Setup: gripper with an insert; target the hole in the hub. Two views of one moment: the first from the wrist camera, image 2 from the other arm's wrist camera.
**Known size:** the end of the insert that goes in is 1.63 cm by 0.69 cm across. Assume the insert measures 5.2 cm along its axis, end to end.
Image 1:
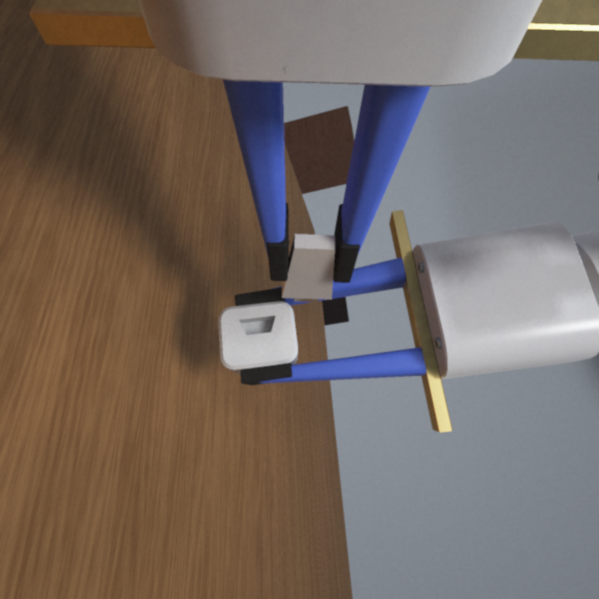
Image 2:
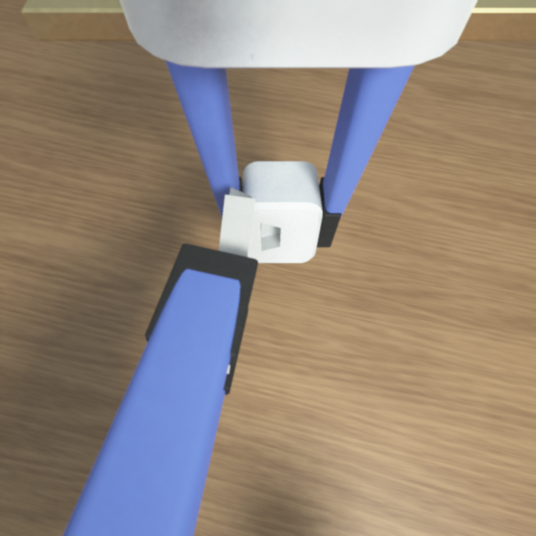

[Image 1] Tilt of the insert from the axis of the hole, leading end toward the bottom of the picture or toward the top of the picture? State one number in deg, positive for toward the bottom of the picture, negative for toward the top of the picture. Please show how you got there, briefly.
Leading end at [306, 295]
50 mm back along its center line: [314, 244]
If it were straight, that would be at [310, 251]
The difference has a component of 6.6 px toward the top of the picture
At about 2.69 px/mm, that's 6.6 / 2.69 = 2.5 mm
Its rear end leans asin(2.5 / 50) = 3° that way, so its leading end points toward the bottom of the picture
Answer: 3
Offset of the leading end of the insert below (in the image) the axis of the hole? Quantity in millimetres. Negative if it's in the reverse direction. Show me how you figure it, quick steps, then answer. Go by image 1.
Leading end at [306, 295], hole at [258, 325]
Gap along the axis ≈ 7.1 mm
Pushed straight in, it lands at [305, 299]
Its miss has a component of 26.3 px toward the top of the picture
Scale that way ≈ 2.01 px/mm
Offset = 26.3 / 2.01 = 13.1 mm
Answer: -13.1
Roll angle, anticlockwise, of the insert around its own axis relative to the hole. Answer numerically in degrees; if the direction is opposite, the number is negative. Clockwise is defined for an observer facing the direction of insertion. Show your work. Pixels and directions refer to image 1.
Across its leading end, its midline runs from [289, 294] to [322, 295]
Matched to the hole, that would run from [290, 296] to [321, 293]
So it's rolled about 8° clockwise
Answer: -8
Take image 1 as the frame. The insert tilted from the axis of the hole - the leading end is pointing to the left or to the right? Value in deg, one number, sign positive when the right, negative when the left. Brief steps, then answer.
Leading end at [306, 295]
50 mm back along its center line: [314, 244]
If it were straight, that would be at [310, 251]
The difference has a component of 3.7 px to the right
At about 2.93 px/mm, that's 3.7 / 2.93 = 1.3 mm
Its rear end leans asin(1.3 / 50) = 1° that way, so its leading end points to the left
Answer: -1
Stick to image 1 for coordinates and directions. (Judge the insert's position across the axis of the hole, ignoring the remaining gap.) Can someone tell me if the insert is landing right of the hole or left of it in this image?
It's landing right of it.
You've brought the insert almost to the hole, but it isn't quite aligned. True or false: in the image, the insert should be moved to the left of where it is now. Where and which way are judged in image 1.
True
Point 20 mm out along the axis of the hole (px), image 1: [253, 315]
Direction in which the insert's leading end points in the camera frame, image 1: [-0.04, 0.33, 0.94]
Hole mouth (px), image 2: [270, 237]
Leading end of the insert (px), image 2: [240, 207]
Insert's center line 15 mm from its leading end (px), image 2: [235, 242]
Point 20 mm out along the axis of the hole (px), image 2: [271, 280]
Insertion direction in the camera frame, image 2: [0.00, -0.82, 0.57]
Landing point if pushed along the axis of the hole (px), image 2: [241, 192]
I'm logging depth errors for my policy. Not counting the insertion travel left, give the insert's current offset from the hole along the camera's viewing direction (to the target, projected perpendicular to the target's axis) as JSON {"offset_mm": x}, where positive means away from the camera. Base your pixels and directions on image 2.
{"offset_mm": -23.6}
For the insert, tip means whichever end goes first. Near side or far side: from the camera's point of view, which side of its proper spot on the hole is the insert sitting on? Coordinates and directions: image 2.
Near side
